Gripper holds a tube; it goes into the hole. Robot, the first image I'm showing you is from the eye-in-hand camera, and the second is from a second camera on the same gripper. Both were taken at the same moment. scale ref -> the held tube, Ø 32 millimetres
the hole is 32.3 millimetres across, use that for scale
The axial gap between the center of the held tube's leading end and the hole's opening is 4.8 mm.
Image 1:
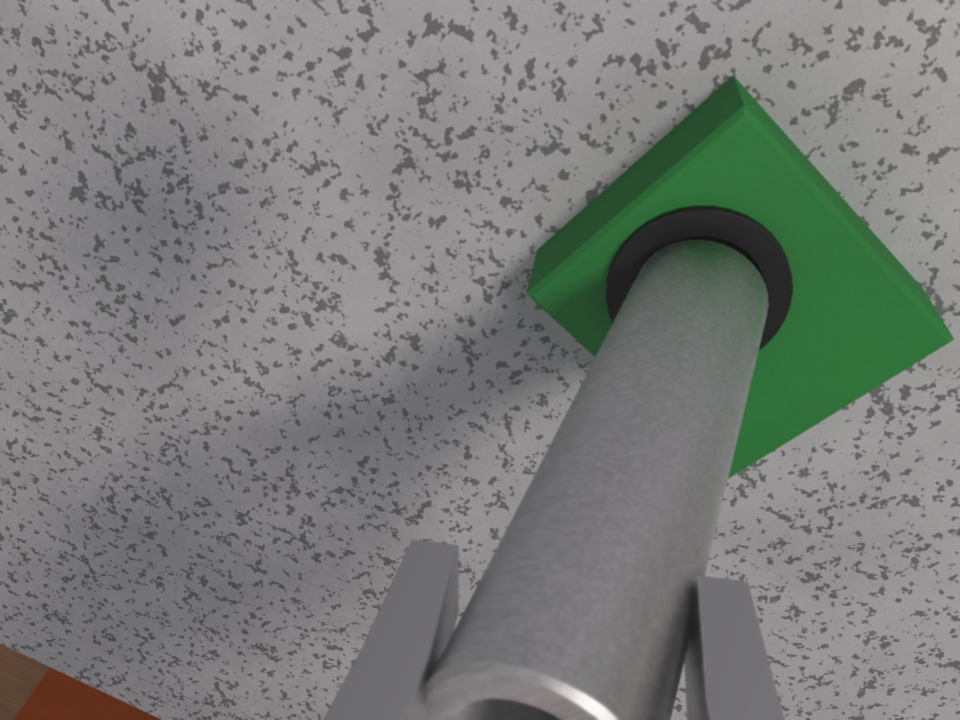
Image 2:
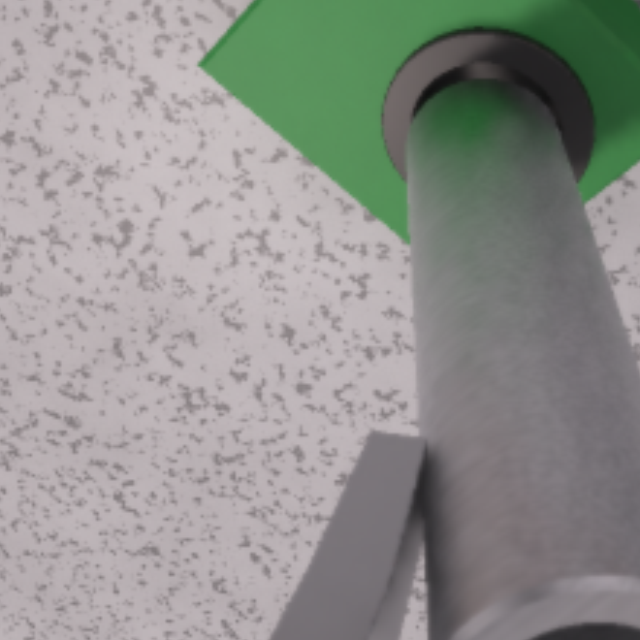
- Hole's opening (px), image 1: (697, 296)
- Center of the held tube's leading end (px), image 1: (699, 300)
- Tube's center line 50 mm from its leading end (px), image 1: (654, 420)
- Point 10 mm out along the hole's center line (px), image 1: (699, 315)
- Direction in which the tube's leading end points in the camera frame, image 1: [0.37, -0.52, 0.77]
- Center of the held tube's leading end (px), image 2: (483, 150)
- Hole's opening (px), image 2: (486, 133)
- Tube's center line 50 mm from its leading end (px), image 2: (508, 286)
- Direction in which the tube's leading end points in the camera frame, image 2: [-0.07, -0.49, 0.87]
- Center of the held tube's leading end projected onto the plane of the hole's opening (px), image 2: (486, 139)
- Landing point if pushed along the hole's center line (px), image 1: (698, 291)
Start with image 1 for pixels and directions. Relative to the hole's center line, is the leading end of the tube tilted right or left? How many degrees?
Right, 13°
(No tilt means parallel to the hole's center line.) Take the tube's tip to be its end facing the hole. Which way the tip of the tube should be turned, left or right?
It should be turned to the left.
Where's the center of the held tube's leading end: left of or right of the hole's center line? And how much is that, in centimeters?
0.0 cm
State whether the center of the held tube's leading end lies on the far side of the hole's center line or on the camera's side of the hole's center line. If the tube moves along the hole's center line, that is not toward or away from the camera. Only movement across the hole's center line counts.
Camera's side
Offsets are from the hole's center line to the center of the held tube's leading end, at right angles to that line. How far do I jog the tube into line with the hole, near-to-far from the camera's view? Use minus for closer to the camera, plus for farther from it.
+1 mm
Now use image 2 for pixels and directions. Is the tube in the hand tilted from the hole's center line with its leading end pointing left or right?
Left
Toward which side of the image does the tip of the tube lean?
Left
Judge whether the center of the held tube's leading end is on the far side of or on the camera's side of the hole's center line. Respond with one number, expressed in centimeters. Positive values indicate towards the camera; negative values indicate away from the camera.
-0.1
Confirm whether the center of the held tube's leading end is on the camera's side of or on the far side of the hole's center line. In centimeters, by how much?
Far side, 0.1 cm
